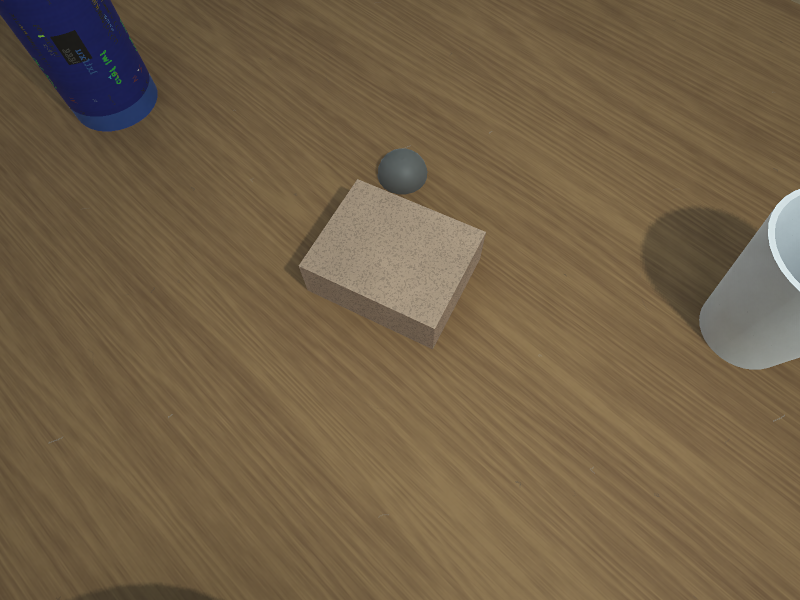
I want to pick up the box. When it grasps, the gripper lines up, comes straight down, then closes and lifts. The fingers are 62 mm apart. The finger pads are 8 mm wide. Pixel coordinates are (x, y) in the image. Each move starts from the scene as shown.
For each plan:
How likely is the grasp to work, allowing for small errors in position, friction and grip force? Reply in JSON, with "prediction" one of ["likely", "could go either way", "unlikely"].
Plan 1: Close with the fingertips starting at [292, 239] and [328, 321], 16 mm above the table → {"prediction": "unlikely"}
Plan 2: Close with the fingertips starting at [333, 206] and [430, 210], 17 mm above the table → {"prediction": "unlikely"}
